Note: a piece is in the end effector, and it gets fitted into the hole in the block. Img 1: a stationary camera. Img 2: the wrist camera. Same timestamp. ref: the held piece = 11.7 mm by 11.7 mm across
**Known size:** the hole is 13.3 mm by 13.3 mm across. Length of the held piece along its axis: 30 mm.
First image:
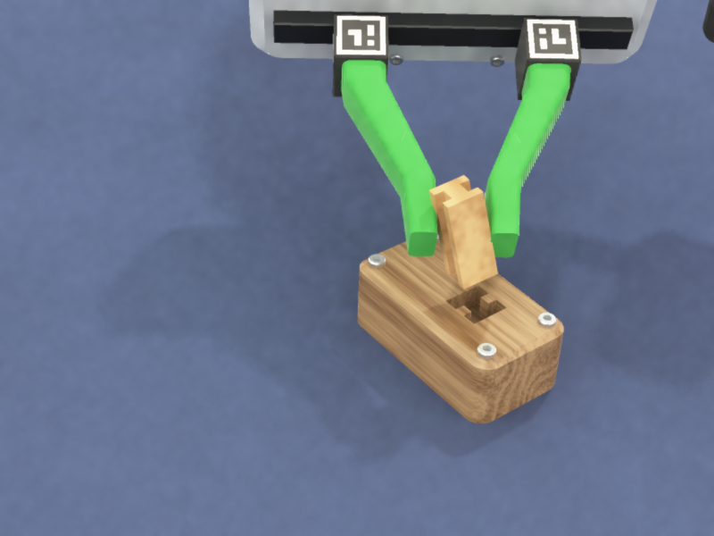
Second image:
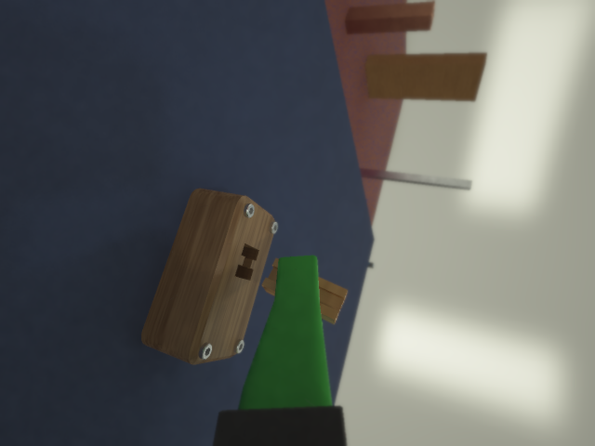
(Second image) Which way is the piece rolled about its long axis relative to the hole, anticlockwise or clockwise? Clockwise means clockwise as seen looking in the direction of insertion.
Clockwise
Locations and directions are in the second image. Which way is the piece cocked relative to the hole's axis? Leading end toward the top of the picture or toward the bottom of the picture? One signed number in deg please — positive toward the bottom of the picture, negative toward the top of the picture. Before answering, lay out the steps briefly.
Leading end at (271, 275)
20 mm back along its center line: (317, 296)
If it were straight, that would be at (318, 287)
The difference has a component of 9.3 px toward the bottom of the picture
At about 2.72 px/mm, that's 9.3 / 2.72 = 3.4 mm
Its rear end leans asin(3.4 / 20) = 10° that way, so its leading end points toward the top of the picture
=> -10
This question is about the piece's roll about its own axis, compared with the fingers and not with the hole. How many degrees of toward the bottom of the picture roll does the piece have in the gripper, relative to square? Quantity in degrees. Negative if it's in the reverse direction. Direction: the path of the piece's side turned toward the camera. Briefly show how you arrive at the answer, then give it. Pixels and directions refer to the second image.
Across its leading end, its midline runs from (264, 288) to (277, 262)
Square in the fingers, that would run from (263, 286) to (278, 265)
So it's rolled about 24° toward the bottom of the picture
=> 24
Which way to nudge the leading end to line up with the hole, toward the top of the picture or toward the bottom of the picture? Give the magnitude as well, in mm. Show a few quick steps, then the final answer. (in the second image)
Leading end at (271, 275), hole at (247, 262)
Gap along the axis ≈ 11.2 mm
Pushed straight in, it lands at (246, 269)
Its miss has a component of 6.5 px toward the bottom of the picture
Scale that way ≈ 2.5 px/mm
Offset = 6.5 / 2.5 = 2.6 mm
=> Up, 2.6 mm
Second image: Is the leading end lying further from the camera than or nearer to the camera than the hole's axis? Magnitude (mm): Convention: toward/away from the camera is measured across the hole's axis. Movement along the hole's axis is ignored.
Further, 0.7 mm
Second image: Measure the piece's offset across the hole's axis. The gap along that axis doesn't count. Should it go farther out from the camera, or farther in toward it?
Farther in toward the camera, 0.7 mm.
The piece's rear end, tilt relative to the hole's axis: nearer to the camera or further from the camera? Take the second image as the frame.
Further
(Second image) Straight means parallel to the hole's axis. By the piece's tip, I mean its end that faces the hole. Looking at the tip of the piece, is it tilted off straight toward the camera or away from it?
Toward
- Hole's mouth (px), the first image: (476, 304)
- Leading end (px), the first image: (471, 272)
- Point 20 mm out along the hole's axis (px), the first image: (482, 252)
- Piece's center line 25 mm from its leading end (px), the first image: (458, 204)
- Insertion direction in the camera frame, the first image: [-0.03, 0.79, 0.61]
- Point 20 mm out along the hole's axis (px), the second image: (292, 273)
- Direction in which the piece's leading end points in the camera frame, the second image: [-0.90, -0.37, 0.23]
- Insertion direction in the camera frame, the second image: [-0.92, -0.17, 0.36]
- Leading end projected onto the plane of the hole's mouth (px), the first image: (468, 301)
